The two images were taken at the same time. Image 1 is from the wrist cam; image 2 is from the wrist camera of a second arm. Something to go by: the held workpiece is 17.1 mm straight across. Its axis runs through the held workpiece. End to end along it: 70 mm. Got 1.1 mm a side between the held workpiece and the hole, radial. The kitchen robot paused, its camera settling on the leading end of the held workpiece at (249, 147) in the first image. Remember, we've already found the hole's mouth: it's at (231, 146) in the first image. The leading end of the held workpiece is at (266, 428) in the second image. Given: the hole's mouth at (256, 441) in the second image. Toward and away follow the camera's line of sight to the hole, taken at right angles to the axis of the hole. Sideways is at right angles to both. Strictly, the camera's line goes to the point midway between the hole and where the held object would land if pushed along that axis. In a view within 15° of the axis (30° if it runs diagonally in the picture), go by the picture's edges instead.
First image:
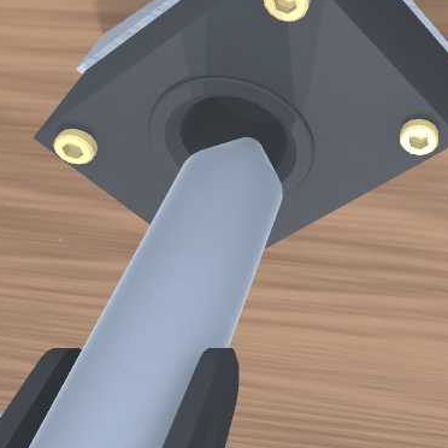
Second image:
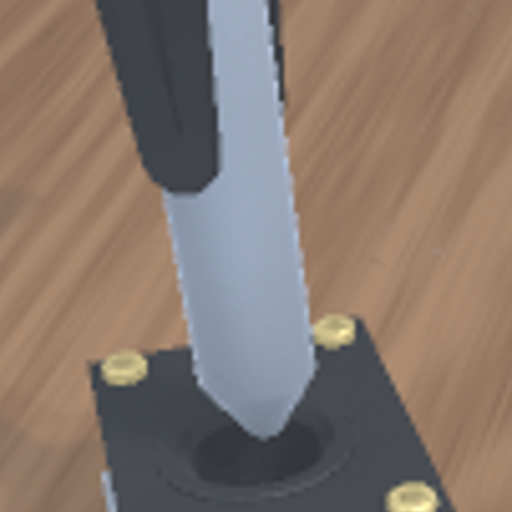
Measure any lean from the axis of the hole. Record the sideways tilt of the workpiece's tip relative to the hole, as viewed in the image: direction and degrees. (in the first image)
Right, 2°
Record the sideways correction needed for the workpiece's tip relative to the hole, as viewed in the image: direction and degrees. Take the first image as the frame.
Left, 2°
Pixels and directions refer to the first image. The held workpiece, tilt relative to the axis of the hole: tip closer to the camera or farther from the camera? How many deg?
closer, 1°
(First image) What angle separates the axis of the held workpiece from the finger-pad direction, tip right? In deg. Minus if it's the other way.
+2
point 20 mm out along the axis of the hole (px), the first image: (196, 226)
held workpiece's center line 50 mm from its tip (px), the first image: (135, 401)
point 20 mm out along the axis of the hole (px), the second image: (238, 322)
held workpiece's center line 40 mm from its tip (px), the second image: (227, 185)
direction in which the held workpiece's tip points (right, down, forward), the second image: [0.02, 0.82, 0.57]
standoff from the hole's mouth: 0.2 mm
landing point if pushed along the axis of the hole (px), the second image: (266, 430)
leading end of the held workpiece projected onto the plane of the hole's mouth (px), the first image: (249, 146)
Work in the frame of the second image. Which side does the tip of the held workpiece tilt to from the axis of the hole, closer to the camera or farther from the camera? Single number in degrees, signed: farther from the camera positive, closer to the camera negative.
+1
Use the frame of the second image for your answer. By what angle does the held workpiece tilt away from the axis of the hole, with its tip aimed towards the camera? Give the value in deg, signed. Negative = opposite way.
-1
